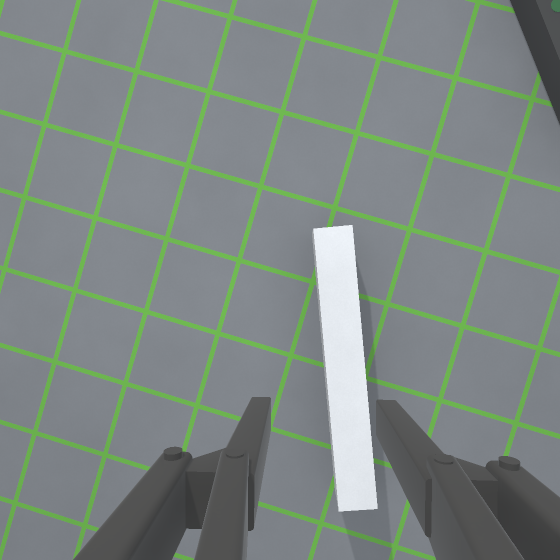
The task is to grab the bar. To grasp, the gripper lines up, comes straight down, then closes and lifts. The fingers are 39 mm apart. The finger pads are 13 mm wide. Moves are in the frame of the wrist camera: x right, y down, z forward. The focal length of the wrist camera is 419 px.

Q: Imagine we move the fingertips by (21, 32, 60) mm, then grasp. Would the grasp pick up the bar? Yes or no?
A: Yes

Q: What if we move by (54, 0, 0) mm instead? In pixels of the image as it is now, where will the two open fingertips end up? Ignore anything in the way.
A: (415, 415) and (522, 417)

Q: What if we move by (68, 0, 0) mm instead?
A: (451, 415) and (558, 417)
